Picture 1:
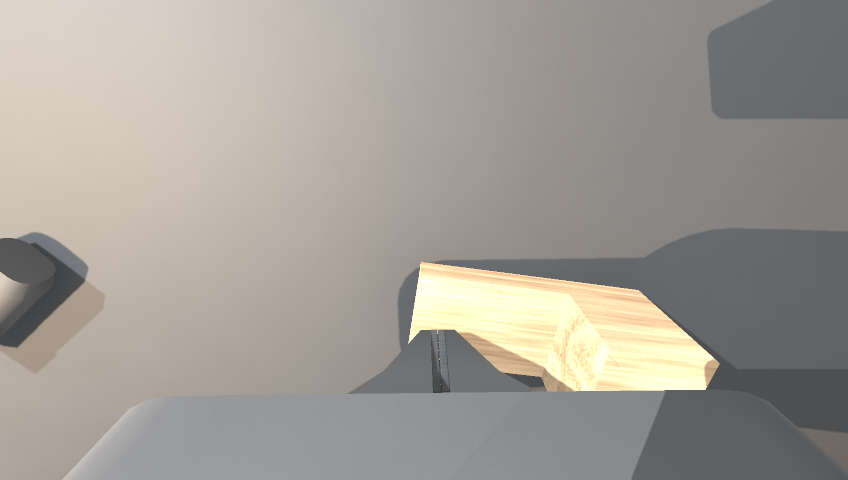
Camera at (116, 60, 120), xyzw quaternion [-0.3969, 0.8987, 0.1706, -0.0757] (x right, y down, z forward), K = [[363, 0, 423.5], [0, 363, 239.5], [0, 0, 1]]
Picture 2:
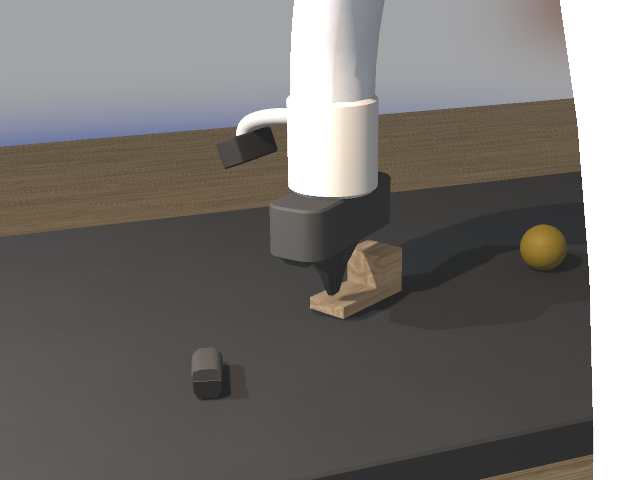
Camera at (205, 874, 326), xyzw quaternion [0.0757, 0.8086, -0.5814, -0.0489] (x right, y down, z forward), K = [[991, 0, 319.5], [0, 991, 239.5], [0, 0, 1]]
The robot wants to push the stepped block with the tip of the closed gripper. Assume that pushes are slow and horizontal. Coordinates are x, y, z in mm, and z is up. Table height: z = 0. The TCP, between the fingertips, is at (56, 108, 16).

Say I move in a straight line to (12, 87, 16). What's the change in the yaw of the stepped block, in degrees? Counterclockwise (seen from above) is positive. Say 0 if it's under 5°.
11

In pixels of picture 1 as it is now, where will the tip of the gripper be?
(560, 378)

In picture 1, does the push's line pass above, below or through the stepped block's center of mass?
Below it
